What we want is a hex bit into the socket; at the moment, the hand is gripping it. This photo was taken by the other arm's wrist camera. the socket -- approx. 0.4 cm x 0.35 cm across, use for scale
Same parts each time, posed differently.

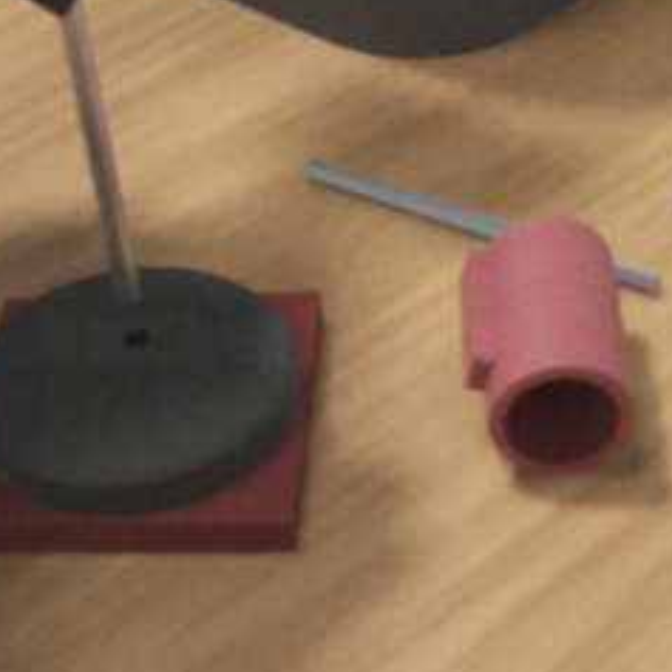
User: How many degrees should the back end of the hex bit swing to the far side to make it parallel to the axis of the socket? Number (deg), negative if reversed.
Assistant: 0.0

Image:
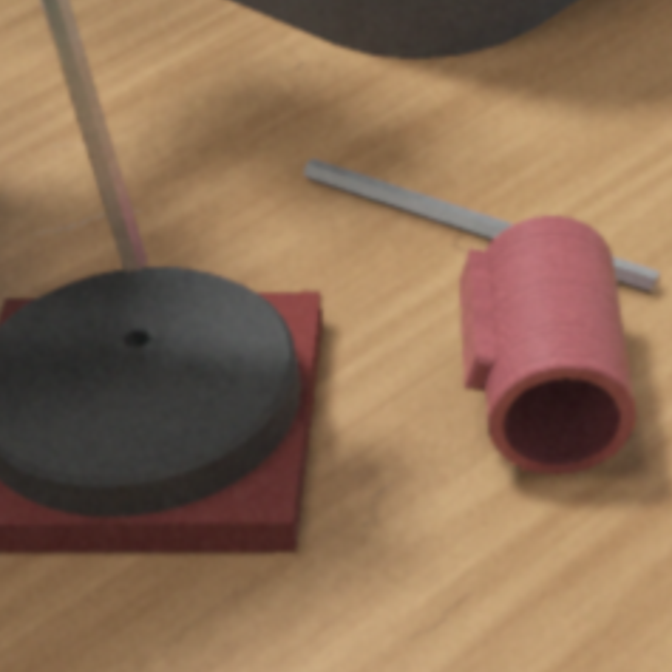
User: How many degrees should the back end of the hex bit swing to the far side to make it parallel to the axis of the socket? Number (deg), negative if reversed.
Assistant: -8.5
